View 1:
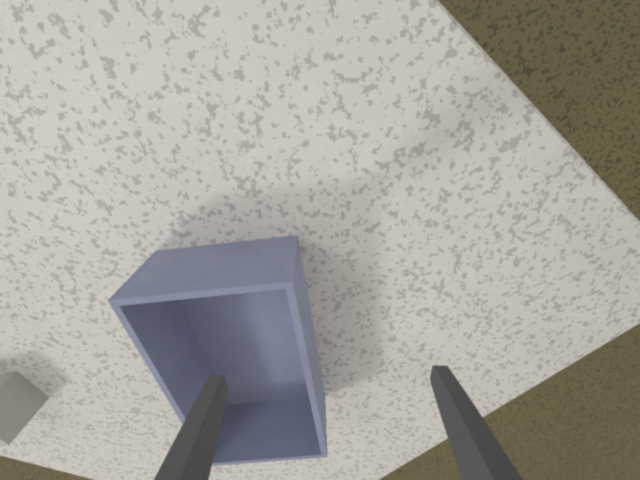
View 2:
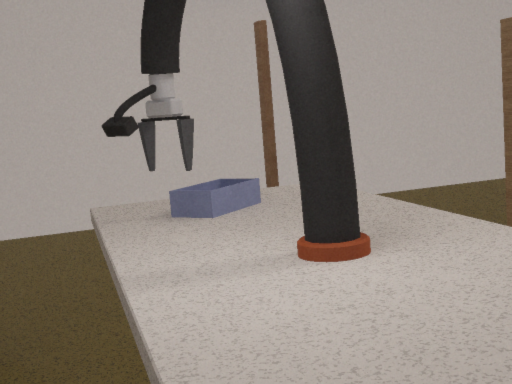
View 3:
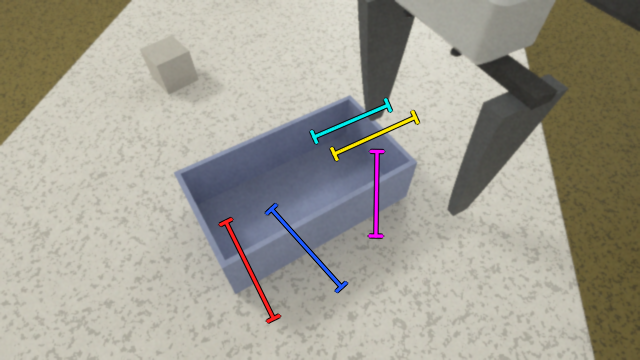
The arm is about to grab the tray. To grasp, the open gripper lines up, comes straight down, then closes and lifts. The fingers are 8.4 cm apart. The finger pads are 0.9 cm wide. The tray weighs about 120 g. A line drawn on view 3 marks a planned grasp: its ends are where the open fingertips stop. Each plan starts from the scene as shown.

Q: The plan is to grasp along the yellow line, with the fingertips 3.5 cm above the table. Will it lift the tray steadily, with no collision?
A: Yes.

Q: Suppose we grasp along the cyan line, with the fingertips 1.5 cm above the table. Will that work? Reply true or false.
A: false

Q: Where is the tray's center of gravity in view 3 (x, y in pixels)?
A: (298, 189)
